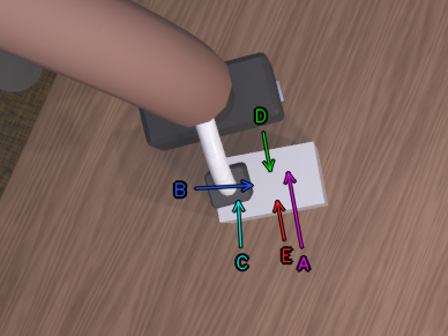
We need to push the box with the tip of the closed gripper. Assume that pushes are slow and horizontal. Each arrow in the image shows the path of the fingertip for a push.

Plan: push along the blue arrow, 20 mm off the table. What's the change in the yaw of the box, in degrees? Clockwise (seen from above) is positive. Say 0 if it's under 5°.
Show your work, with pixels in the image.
The push goes from [195, 188] to [251, 185].
In the image, it goes mostly right.
The center of mass is at [271, 184].
The push's line passes through the center of mass.
Pushing right, through the center of mass, slides it with almost no turn.
Answer: 0
